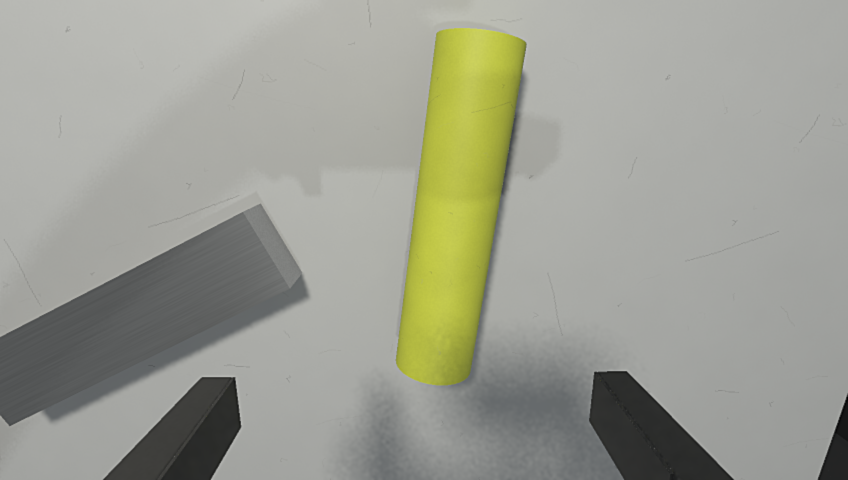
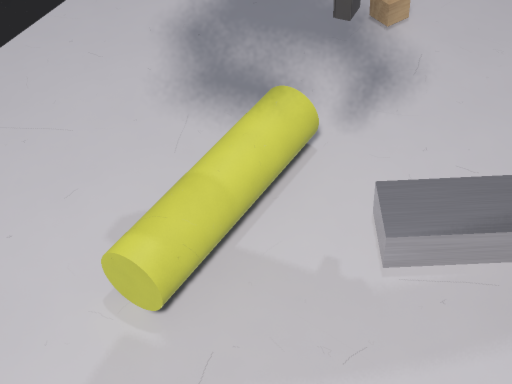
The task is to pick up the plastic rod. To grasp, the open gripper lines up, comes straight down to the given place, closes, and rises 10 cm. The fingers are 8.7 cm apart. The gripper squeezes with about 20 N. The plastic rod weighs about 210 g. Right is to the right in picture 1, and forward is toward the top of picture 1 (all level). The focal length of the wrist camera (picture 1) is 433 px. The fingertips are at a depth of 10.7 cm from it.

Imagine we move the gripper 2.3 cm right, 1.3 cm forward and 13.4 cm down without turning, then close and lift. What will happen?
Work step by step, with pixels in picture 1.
Open fingertips: (376, 228) and (536, 227)
Their height above the table: 0.9 cm
Way in: clear.
The fingers overlap it by 3.3 cm from their tips.
Width at the pads: 4.3 cm
Once gripped, the pads press on it about 5° from head-on.
Weight: about 210 g
Center of mass: (454, 216), 0.9 cm horizontally from the middle of where it's gripped
The pads can hold that.
Answer: It's held firmly, and lifts cleanly.
